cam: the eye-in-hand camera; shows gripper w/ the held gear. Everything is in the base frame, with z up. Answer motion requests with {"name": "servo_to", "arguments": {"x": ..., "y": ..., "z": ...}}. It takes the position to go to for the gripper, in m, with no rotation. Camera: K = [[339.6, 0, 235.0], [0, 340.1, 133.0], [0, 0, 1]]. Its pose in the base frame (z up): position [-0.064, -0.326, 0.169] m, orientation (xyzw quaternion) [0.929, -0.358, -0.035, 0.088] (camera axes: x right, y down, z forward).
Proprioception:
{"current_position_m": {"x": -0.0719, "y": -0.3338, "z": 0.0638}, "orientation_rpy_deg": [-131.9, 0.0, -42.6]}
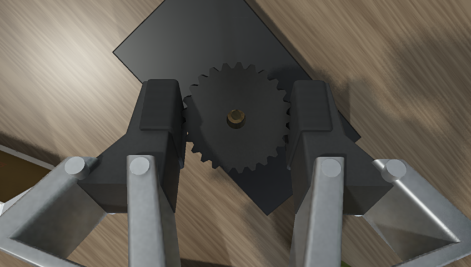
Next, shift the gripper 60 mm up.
{"name": "servo_to", "arguments": {"x": -0.0719, "y": -0.3338, "z": 0.1238}}
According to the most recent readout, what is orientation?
[-131.9, 0.0, -42.6]
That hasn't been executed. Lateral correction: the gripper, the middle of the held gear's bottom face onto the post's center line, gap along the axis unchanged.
{"name": "servo_to", "arguments": {"x": -0.0719, "y": -0.3337, "z": 0.0638}}
